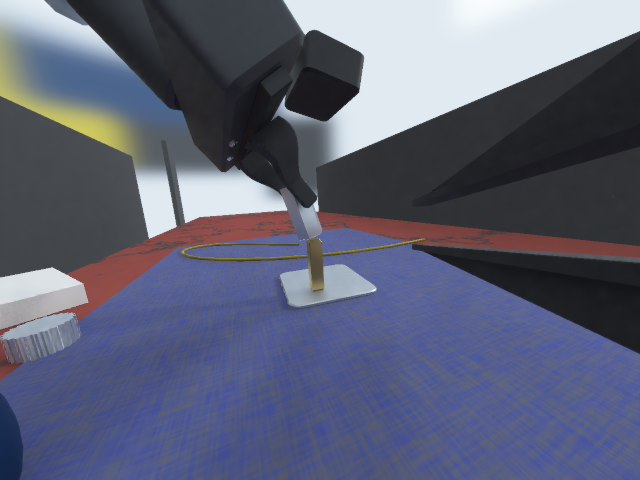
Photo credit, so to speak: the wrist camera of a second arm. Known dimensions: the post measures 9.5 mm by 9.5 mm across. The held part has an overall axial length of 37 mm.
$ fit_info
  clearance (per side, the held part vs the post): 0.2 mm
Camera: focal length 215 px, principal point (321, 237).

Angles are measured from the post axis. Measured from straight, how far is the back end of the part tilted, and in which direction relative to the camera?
5°, toward the camera
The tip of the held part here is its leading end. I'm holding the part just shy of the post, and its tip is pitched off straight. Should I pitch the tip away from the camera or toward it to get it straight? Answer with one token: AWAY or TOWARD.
TOWARD
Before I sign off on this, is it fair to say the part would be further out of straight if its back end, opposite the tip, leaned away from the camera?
No
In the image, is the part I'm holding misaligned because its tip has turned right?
Yes
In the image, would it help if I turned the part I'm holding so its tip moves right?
No
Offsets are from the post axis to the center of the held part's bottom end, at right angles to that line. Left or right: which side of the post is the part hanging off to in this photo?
left
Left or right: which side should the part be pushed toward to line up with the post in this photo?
right
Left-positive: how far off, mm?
1.8 mm
